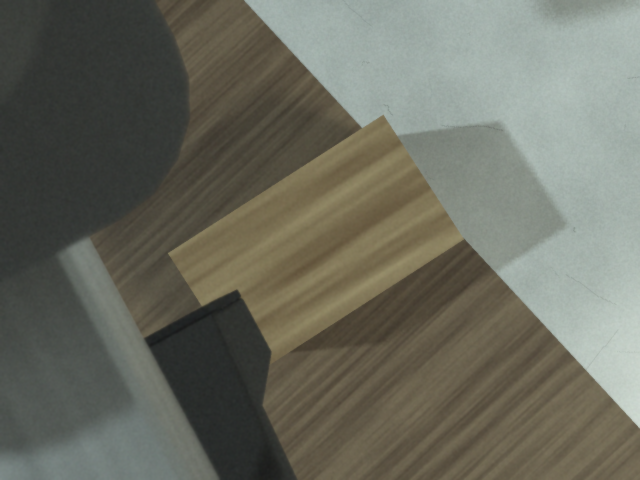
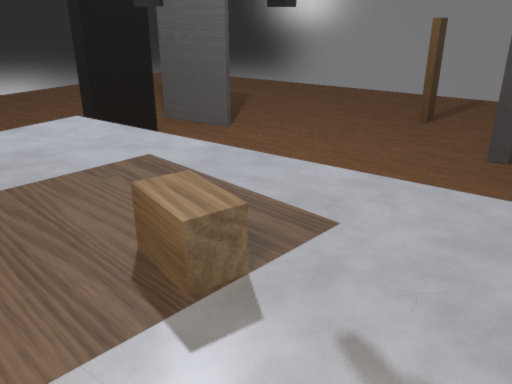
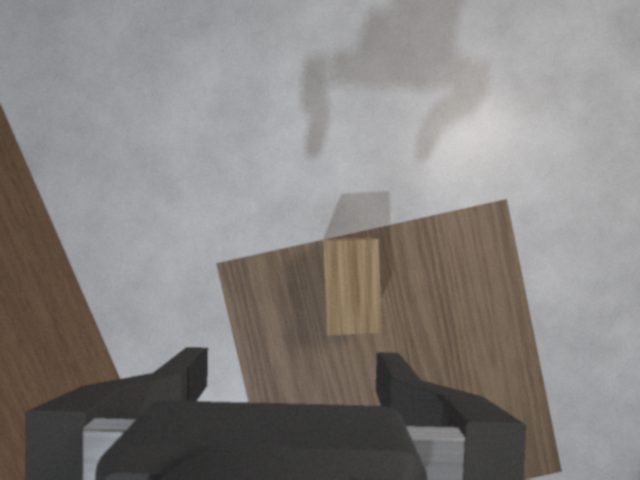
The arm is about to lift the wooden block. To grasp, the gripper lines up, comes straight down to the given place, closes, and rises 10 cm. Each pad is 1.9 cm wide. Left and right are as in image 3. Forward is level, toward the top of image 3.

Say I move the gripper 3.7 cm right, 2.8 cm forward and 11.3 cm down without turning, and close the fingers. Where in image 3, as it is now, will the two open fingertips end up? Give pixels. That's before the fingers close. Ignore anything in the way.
[299, 275] and [399, 278]

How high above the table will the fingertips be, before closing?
4.1 cm

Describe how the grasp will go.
It's held firmly, and lifts cleanly.
